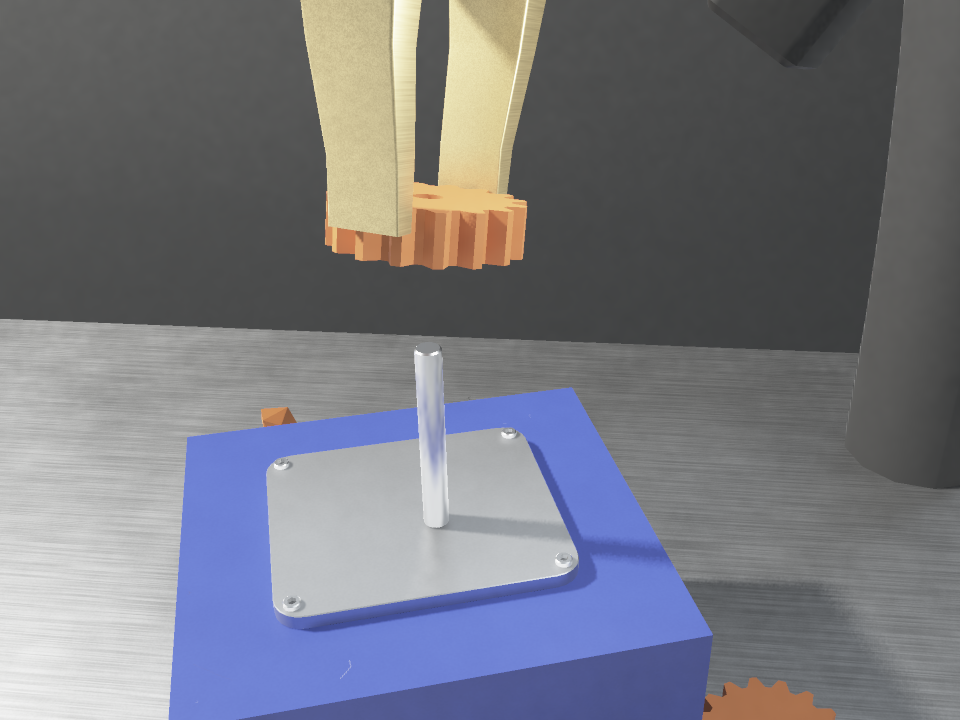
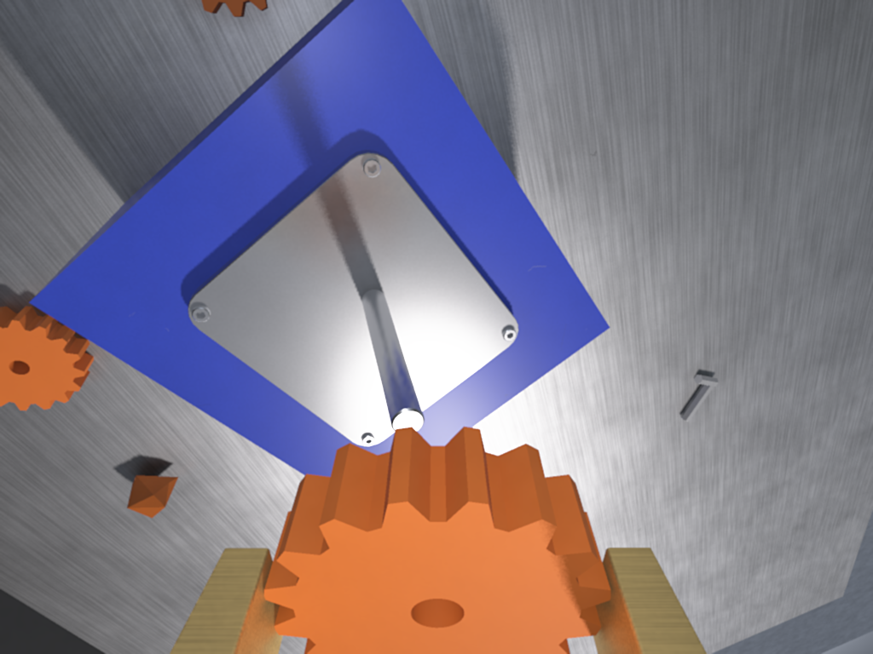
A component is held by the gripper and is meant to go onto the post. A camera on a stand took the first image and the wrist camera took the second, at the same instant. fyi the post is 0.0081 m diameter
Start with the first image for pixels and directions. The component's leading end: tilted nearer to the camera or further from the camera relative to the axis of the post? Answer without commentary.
nearer

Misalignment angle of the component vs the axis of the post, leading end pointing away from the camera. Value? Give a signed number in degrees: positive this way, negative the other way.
-12
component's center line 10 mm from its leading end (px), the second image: (437, 588)
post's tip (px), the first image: (427, 347)

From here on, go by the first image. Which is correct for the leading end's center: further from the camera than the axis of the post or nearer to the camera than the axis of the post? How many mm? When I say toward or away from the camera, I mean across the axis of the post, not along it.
further, 0.2 mm
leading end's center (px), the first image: (425, 247)
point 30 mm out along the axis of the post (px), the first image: (423, 252)
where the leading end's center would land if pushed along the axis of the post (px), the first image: (429, 347)
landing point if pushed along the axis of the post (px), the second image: (406, 421)
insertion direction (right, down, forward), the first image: [0.02, 0.87, 0.49]
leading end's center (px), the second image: (437, 535)

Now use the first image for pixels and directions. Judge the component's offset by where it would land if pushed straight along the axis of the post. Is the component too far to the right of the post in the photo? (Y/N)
Y
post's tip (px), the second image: (408, 423)
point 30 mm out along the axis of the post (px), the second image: (438, 530)
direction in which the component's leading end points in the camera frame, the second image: [0.00, -0.53, 0.85]

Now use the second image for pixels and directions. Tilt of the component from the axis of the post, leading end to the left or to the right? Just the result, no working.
right
